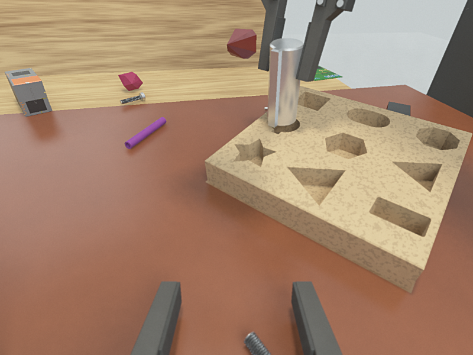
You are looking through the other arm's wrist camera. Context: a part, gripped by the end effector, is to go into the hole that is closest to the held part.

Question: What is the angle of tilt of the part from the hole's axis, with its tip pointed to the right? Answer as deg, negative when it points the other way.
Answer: 0
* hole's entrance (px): [285, 123]
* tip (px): [281, 119]
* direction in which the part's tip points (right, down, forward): [0.04, 0.74, 0.67]
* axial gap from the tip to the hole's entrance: 3.6 mm
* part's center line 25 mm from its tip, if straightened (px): [283, 95]
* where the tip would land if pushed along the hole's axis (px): [281, 122]
